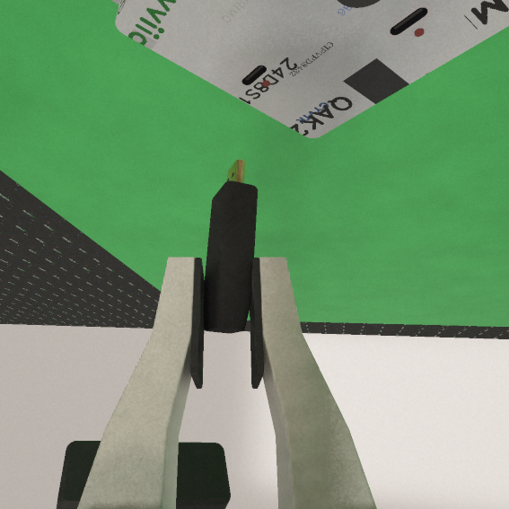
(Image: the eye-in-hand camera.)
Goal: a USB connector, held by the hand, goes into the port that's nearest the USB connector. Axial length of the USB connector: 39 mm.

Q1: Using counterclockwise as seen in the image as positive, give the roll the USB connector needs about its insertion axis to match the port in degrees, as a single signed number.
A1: -18

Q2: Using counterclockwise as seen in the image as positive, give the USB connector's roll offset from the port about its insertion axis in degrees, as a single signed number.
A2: 18

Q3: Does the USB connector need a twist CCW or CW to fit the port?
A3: It needs an 18° twist CW.

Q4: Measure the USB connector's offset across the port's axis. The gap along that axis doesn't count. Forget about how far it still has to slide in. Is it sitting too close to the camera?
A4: No

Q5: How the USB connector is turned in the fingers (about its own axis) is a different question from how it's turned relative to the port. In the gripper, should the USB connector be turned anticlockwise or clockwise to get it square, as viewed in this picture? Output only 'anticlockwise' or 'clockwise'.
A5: anticlockwise

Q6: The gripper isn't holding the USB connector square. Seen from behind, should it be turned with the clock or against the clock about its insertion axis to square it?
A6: It should be turned against the clock.

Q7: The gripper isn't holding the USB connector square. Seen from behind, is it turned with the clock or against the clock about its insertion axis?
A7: It's turned with the clock.

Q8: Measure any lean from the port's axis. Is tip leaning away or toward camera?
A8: toward

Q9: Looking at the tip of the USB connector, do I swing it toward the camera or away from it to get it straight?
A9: Away

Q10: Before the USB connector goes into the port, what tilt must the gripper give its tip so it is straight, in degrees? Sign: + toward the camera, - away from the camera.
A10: -5°

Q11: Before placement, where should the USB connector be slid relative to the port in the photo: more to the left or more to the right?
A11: It should be slid more to the right.

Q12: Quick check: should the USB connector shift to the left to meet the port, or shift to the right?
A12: It should shift to the right.

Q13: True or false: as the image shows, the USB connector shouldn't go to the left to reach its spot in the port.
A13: True
